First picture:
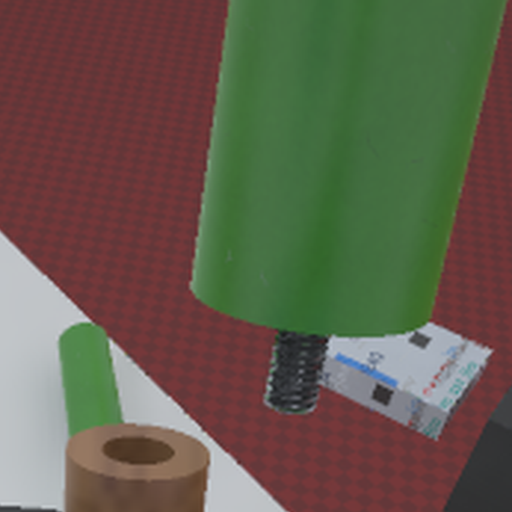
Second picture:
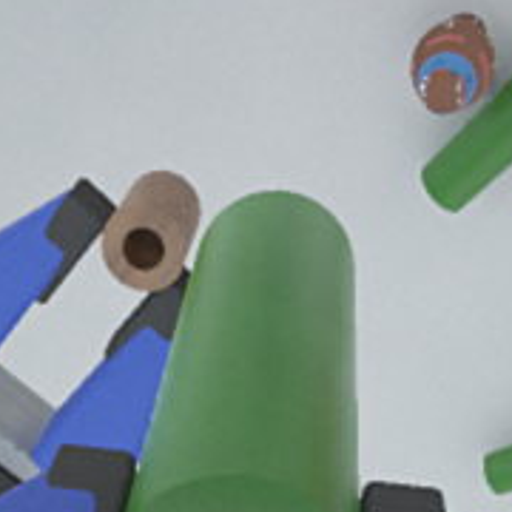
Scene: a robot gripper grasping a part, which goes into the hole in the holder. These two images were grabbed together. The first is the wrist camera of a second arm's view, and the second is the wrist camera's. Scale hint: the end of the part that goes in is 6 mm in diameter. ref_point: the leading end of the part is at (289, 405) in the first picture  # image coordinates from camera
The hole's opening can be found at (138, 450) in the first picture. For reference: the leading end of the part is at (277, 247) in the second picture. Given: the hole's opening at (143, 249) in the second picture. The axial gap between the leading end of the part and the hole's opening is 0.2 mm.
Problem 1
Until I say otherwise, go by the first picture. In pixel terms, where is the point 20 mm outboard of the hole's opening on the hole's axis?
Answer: (153, 243)
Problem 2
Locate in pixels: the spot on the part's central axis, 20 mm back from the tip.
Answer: (324, 218)
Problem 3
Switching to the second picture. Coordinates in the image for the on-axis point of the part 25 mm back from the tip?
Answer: (270, 304)
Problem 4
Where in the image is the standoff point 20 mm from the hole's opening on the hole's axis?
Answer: (123, 288)
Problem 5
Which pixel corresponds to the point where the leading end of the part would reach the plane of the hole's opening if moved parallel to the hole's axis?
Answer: (277, 247)
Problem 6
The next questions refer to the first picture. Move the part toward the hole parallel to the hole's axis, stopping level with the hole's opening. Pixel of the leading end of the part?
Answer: (289, 407)
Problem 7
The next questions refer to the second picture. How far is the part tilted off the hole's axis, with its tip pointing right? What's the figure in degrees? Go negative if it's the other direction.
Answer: -1
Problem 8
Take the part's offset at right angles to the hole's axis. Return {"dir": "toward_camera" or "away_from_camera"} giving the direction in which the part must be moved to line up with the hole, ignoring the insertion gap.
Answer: {"dir": "away_from_camera"}
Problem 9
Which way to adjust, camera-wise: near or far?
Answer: Far.
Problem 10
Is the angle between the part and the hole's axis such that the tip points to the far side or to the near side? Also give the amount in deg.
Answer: near side, 2°
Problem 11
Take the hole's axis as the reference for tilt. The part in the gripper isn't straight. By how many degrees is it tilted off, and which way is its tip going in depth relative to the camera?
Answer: 2°, tip toward the camera
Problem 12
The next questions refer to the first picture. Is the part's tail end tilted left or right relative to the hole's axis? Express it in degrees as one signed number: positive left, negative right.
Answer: -2
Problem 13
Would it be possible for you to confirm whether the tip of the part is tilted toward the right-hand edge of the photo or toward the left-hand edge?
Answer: It is tilted toward the left-hand edge.
